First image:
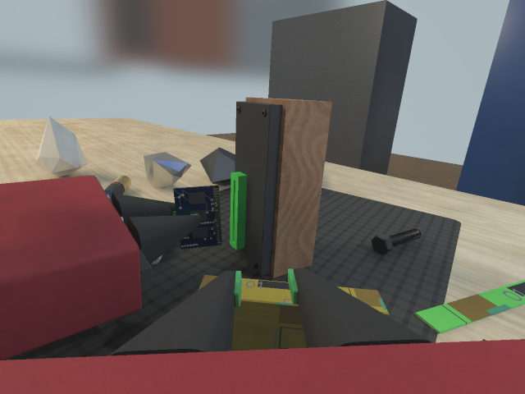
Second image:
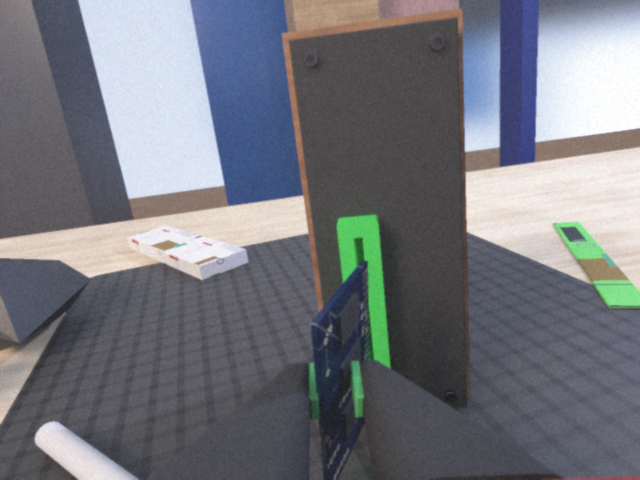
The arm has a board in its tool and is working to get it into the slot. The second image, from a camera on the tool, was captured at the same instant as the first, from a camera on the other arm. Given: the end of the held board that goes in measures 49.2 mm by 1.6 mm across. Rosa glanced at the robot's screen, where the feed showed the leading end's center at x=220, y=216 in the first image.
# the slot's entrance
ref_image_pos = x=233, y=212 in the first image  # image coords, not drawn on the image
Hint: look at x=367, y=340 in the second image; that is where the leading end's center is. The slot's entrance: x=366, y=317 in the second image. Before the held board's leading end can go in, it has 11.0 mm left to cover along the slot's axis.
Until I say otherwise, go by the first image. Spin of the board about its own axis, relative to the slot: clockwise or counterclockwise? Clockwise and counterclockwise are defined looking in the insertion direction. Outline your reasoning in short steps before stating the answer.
Across its leading end, its midline runs from x=218, y=186 to x=222, y=243
Matched to the slot, that would run from x=218, y=185 to x=222, y=245
So it's rolled about 5° clockwise
Final answer: clockwise
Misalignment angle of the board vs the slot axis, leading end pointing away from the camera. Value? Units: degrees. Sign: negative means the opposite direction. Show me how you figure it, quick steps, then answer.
If it were straight, the board would be seen about 67° from end-on
It's seen about 87° from end-on
Its tail end leans 87 - 67 = 20° farther from the camera, so its leading end points closer to the camera
Final answer: -20
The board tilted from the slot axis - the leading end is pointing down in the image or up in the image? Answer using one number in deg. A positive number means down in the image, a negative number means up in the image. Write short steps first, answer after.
Leading end at x=220, y=216
10 mm back along its center line: x=206, y=217
If it were straight, that would be at x=207, y=218
The difference has a component of 1.3 px up in the image
At about 1.39 px/mm, that's 1.3 / 1.39 = 0.9 mm
Its tail end leans asin(0.9 / 10) = 5° that way, so its leading end points down in the image
Final answer: 5
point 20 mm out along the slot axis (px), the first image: x=208, y=216
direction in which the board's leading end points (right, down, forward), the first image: [0.98, -0.08, 0.18]
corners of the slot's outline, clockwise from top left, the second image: x=354, y=239, x=362, y=238, x=377, y=387, x=369, y=388
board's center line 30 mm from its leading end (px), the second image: x=322, y=415
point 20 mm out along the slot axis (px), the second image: x=367, y=354
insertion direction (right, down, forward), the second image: [0.08, -0.32, 0.95]
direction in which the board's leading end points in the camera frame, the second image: [0.41, -0.38, 0.83]
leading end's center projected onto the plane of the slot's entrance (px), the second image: x=366, y=321
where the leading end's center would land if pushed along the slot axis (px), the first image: x=233, y=213
